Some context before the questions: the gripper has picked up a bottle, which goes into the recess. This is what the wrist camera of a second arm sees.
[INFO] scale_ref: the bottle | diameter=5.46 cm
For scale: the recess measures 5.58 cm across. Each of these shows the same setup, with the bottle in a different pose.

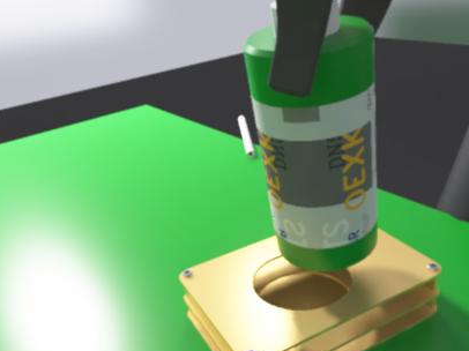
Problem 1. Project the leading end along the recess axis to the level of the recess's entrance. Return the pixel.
[327, 268]
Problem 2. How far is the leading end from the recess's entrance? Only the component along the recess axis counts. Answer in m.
0.0184 m

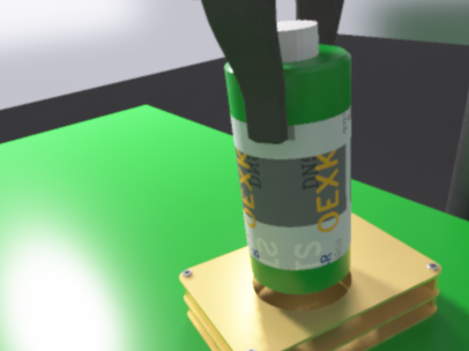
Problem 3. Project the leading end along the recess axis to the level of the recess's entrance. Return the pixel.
[301, 278]
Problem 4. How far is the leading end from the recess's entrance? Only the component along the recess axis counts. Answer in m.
0.0085 m

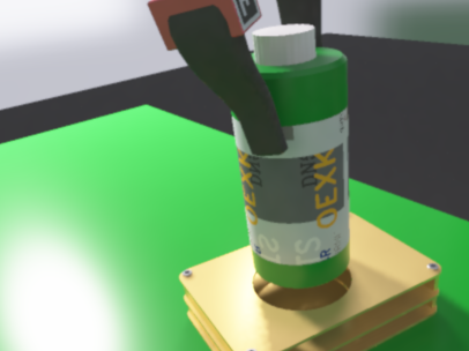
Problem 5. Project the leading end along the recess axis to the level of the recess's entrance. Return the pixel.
[302, 269]
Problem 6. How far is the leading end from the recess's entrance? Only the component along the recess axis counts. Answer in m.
0.0058 m

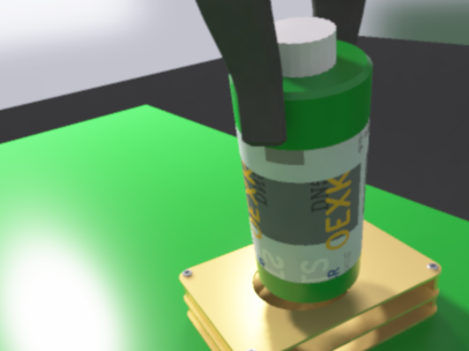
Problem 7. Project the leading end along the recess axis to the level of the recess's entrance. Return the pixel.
[309, 285]
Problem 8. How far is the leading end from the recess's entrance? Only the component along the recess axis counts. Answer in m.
0.0129 m

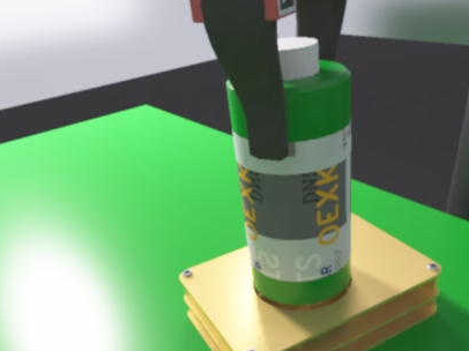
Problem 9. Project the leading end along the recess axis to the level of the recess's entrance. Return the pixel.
[301, 278]
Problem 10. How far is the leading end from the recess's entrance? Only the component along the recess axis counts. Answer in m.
0.0016 m
